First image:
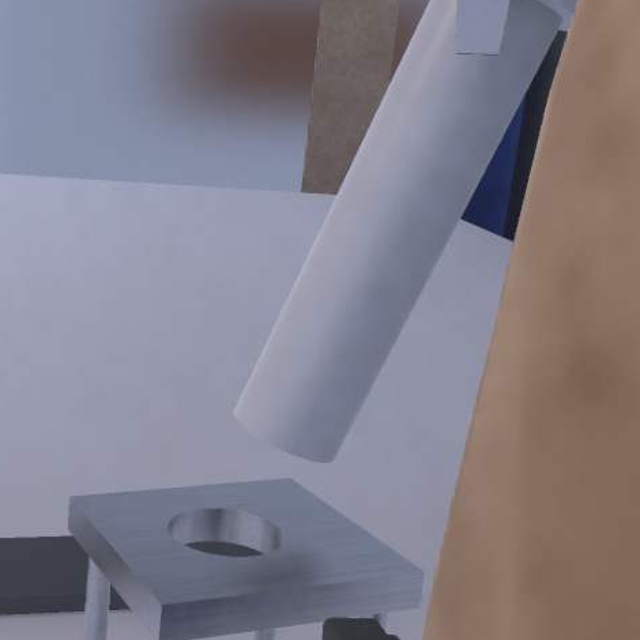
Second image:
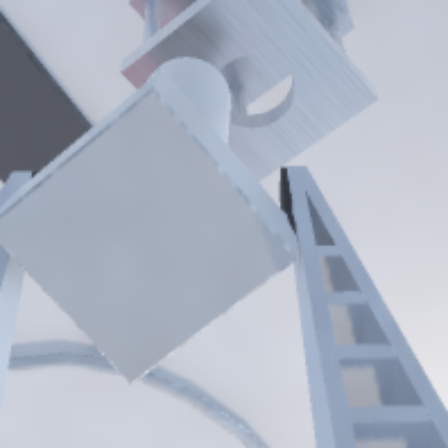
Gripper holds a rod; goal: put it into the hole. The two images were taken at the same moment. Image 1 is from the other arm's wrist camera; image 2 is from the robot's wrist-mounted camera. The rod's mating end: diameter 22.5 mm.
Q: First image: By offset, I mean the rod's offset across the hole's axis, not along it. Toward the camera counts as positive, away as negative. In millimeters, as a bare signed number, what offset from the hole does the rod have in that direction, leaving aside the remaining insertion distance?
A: -16.7
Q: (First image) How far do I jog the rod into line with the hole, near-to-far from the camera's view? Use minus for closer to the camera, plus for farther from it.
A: -16.7 mm
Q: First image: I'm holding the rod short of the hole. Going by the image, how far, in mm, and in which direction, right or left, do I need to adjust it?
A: 9.5 mm, left
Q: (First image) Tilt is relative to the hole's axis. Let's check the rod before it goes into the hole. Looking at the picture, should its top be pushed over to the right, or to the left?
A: Left
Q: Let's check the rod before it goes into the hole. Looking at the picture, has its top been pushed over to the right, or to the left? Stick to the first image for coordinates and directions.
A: Right
